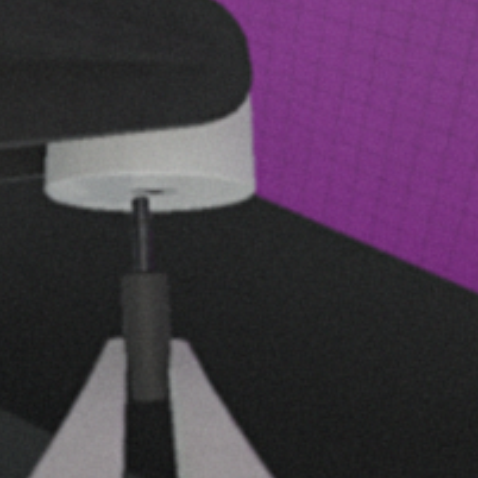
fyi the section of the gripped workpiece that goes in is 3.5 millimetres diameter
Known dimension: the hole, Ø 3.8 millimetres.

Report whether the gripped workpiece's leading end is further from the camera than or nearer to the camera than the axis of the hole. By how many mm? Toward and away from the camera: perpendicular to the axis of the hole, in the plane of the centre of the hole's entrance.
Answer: Hard to tell from this view: somewhere between 9.0 mm nearer and 2.0 mm further. I'd look again from closer, or from another side.

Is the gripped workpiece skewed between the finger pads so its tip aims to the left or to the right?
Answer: left
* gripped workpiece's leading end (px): [140, 197]
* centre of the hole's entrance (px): [154, 191]
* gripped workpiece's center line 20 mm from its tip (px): [145, 310]
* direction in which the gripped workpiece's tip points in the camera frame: [-0.06, -0.94, 0.35]
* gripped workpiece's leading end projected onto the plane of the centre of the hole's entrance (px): [140, 189]
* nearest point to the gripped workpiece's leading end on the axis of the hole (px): [154, 199]
